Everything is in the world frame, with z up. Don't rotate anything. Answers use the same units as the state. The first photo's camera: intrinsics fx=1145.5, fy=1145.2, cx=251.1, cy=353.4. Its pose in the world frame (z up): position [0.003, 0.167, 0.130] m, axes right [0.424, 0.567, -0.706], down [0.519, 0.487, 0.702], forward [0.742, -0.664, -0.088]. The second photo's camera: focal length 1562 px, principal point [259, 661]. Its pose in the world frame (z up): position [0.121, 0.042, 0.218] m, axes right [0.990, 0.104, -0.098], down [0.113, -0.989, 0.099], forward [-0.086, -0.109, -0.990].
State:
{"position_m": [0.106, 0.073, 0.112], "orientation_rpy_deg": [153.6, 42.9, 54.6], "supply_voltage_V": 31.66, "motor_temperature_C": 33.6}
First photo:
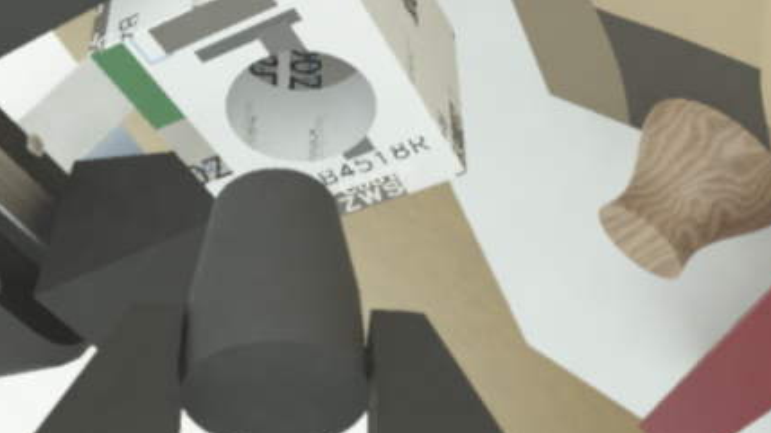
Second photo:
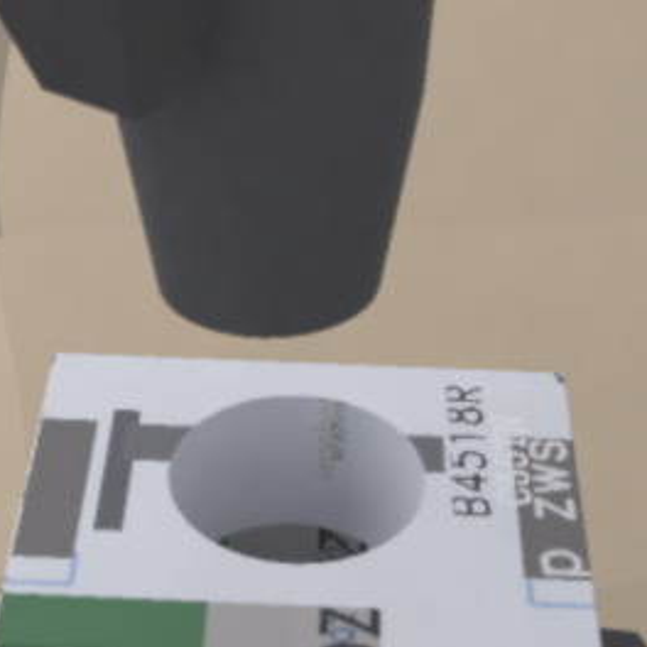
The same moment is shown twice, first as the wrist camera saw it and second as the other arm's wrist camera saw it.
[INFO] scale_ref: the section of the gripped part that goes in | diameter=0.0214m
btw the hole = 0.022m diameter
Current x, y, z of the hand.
[0.106, 0.073, 0.112]
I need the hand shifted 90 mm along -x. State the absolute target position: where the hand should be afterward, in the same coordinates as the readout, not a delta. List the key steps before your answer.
Now at [0.106, 0.073, 0.112]
Move by [-0.090, 0.000, 0.000]
x: 0.106 - 0.090 = 0.016
y: 0.073 + 0.000 = 0.073
z: 0.112 + 0.000 = 0.112
Answer: [0.016, 0.073, 0.112]
